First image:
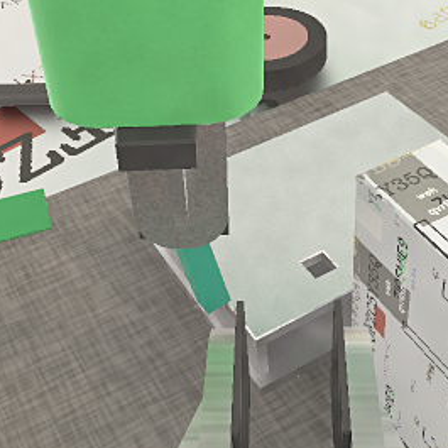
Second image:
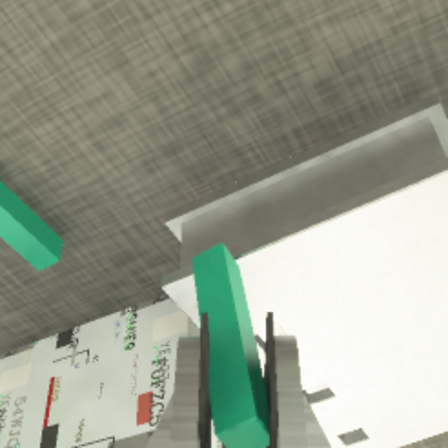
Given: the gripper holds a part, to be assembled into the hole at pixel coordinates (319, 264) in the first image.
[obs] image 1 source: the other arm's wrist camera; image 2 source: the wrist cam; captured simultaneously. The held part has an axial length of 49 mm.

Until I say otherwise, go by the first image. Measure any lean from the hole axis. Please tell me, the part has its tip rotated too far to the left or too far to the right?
Too far to the right.
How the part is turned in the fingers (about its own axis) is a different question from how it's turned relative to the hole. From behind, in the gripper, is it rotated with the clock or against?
against
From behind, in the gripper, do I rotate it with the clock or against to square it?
with
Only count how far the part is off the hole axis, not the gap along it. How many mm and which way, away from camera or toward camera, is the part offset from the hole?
13.1 mm toward the camera.
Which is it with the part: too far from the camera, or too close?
Too close to the camera, 13.1 mm.
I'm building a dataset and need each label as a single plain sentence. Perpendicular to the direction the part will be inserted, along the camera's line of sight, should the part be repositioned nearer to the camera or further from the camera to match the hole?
It should be repositioned further from the camera.
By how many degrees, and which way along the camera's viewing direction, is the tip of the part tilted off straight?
5° toward the camera
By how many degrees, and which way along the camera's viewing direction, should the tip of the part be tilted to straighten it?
5° away from the camera
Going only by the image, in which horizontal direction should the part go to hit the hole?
Rightward
